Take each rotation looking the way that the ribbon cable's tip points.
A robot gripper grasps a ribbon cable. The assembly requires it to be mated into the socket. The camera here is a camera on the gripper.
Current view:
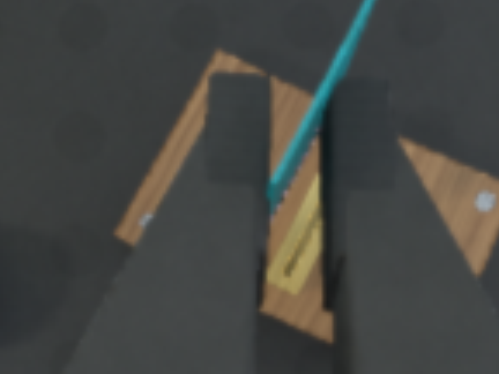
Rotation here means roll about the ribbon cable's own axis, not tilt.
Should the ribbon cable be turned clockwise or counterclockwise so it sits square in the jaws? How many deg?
Counterclockwise, 25.1°

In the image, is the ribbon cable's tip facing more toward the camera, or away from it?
Away
